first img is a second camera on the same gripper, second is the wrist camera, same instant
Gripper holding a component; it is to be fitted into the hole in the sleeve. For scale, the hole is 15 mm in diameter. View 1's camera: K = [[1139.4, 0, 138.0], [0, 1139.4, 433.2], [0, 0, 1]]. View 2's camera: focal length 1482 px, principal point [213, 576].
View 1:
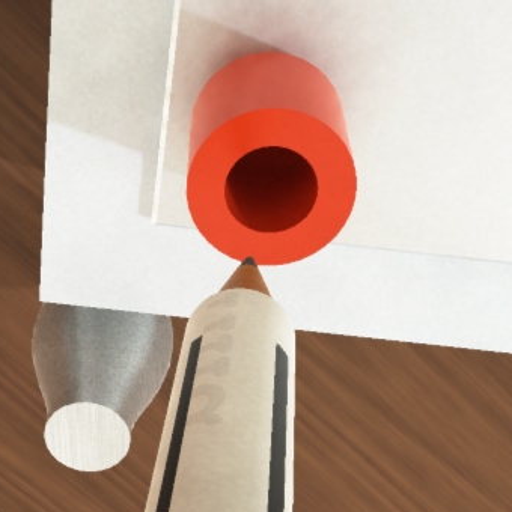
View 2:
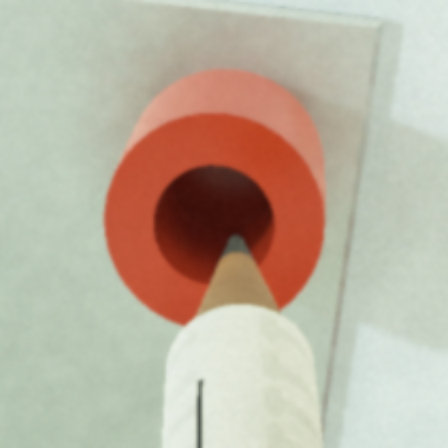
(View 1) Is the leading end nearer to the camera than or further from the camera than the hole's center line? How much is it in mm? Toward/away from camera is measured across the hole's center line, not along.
further, 3 mm

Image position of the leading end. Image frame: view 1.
[249, 260]

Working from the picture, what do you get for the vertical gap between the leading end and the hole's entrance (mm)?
17 mm

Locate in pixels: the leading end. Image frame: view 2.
[236, 241]

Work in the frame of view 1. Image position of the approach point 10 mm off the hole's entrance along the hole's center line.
[272, 218]

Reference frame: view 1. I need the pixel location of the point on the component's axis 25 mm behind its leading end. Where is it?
[241, 327]

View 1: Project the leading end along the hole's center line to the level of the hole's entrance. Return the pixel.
[247, 209]

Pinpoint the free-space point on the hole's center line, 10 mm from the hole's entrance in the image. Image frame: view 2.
[208, 250]

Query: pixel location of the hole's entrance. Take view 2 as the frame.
[213, 226]

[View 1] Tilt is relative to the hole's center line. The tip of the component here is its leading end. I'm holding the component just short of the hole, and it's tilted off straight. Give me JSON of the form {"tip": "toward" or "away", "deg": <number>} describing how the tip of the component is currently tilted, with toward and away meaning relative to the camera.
{"tip": "away", "deg": 8}

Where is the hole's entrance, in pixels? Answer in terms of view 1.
[271, 190]

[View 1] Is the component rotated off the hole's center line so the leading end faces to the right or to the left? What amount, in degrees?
right, 3°

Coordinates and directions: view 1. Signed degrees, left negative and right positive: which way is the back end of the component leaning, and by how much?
-3°

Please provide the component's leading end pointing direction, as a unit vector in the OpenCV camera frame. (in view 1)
[0.13, -0.48, 0.87]

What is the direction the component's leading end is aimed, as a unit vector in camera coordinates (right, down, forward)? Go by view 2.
[0.00, -0.61, 0.79]

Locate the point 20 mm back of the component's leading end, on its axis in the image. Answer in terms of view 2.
[238, 326]

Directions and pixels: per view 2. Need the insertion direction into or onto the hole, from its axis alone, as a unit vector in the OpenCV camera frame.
[0.06, -0.49, 0.87]

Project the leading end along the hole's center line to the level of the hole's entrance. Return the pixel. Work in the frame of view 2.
[243, 198]

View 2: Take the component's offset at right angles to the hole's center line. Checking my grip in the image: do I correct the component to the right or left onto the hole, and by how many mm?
Left, 3 mm

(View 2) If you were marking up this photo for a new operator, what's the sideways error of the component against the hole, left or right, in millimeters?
Right, 3 mm
